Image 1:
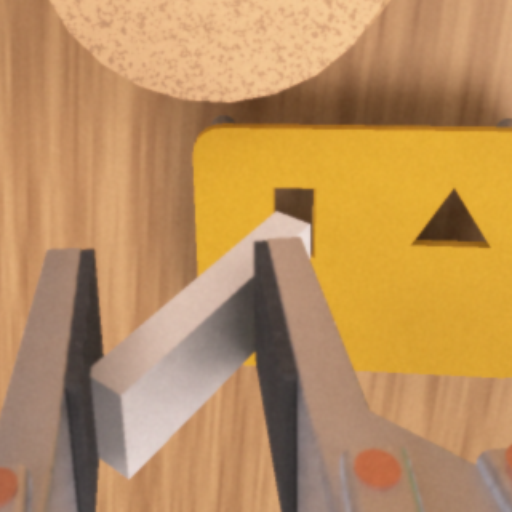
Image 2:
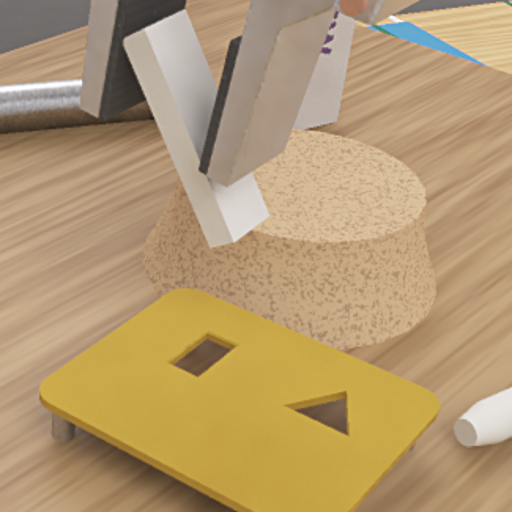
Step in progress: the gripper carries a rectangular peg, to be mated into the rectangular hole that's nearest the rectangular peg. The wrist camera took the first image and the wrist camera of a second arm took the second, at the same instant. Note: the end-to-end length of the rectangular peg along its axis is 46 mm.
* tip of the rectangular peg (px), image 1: (293, 253)
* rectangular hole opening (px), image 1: (293, 222)
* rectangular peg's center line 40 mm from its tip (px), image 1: (135, 399)
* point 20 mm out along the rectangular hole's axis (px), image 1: (296, 285)
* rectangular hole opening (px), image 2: (203, 353)
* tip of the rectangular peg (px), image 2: (240, 232)
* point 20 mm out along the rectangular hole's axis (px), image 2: (212, 274)
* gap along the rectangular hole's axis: 25 mm
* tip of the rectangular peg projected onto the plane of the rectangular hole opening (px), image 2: (226, 331)
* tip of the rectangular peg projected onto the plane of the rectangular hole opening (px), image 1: (290, 176)
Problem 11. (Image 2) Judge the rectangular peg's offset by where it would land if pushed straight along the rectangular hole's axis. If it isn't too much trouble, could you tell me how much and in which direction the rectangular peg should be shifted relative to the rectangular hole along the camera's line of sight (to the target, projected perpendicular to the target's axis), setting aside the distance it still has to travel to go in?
9 mm toward the camera
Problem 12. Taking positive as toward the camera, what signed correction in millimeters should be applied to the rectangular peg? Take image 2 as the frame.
+9 mm
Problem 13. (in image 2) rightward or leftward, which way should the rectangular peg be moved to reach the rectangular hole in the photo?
leftward
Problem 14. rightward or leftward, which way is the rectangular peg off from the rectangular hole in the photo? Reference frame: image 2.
rightward
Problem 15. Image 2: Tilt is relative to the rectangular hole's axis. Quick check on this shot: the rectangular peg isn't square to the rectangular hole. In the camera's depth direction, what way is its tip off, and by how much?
Toward the camera, 16°
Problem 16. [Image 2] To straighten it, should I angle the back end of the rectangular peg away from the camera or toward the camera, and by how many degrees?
Toward the camera, 16 degrees
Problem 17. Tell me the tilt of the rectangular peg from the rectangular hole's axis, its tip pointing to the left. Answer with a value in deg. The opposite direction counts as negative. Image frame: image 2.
-29
